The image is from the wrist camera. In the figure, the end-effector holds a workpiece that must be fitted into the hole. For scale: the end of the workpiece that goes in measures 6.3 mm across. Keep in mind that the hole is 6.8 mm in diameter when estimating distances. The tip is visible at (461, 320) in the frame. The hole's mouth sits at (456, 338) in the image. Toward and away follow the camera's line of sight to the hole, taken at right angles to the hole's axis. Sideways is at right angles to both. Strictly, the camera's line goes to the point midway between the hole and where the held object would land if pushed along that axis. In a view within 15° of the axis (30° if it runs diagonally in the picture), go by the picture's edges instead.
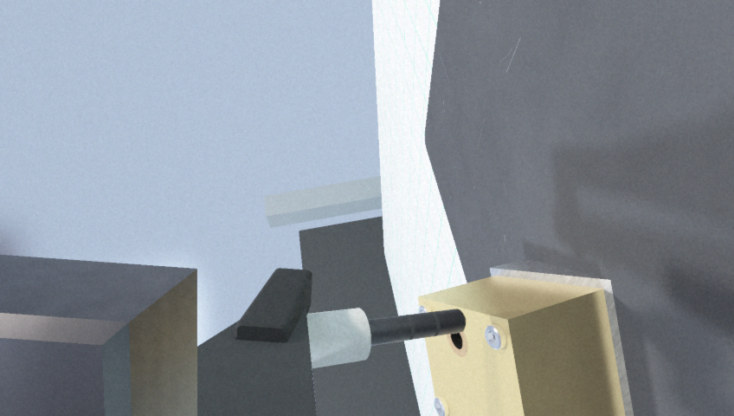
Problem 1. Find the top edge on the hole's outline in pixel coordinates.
(452, 328)
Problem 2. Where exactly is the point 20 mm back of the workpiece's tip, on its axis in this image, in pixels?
(396, 328)
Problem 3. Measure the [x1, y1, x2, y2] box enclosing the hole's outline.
[450, 327, 462, 349]
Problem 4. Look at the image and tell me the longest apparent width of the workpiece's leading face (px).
17
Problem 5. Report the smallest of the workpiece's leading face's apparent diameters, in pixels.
9
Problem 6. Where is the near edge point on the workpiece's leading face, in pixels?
(465, 318)
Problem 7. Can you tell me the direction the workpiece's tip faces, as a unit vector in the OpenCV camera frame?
[0.91, -0.01, 0.40]
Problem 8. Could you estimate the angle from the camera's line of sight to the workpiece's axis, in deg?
56
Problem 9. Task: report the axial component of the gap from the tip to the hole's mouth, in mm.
8.7
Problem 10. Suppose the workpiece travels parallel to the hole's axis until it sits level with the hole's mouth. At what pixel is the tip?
(487, 312)
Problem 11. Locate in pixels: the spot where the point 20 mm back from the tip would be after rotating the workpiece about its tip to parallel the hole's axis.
(396, 340)
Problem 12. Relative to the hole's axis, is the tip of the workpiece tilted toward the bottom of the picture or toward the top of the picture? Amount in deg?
7° down
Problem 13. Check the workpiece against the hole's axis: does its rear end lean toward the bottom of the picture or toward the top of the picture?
up
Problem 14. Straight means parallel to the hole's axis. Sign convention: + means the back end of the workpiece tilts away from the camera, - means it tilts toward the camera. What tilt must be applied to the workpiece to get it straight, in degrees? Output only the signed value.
+5
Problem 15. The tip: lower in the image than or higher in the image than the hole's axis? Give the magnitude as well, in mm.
4.5 mm higher
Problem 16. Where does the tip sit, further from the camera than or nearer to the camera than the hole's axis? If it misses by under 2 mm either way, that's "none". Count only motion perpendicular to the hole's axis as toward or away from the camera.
nearer
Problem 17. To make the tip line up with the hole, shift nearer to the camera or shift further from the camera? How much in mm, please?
21.6 mm further
